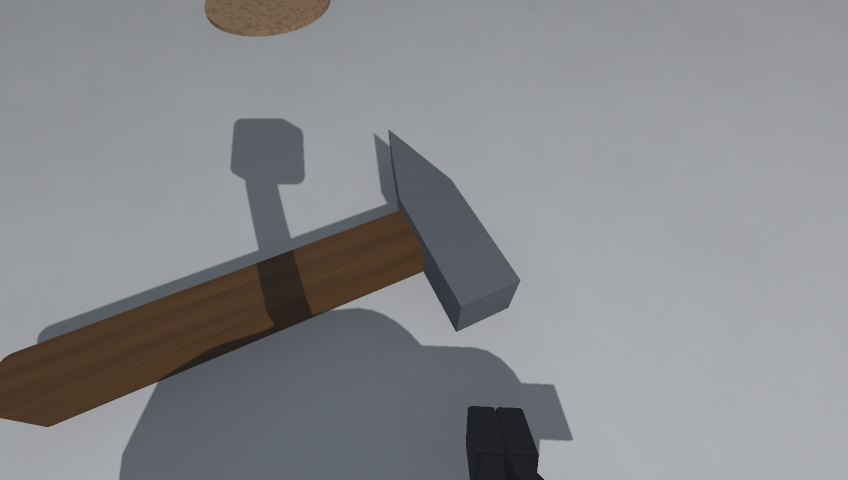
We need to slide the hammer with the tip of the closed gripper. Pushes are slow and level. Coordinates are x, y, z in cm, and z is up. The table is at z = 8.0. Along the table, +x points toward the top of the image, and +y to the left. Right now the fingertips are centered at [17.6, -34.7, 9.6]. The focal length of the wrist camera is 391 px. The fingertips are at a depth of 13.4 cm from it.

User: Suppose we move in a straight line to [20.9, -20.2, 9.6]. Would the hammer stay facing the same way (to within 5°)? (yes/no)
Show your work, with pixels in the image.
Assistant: The push goes from [493, 426] to [112, 334].
In the image, it goes mostly left.
The center of mass is at [424, 239].
The push's line passes below the center of mass.
Pushing left, below the center of mass, turns it clockwise.
Answer: no

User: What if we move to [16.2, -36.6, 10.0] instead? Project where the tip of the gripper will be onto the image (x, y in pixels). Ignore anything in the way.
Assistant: [559, 474]

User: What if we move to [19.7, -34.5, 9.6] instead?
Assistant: [482, 365]

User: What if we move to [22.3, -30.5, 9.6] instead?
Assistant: [378, 301]

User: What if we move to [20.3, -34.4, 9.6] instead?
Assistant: [477, 351]
